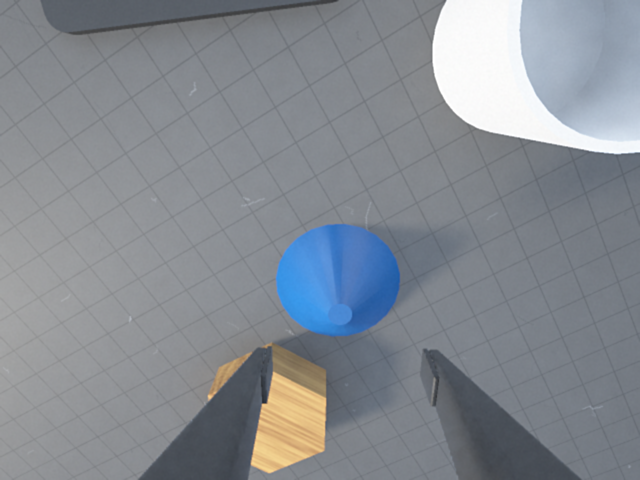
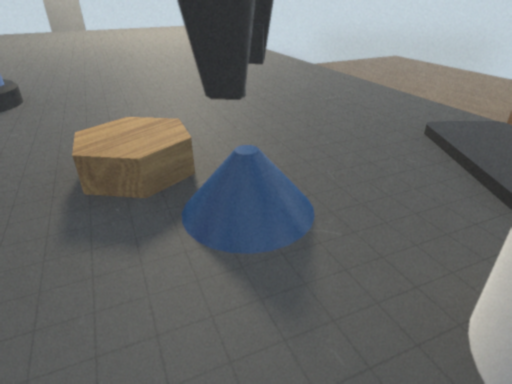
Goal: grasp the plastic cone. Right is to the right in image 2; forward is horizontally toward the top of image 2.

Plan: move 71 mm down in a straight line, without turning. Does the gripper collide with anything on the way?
Yes
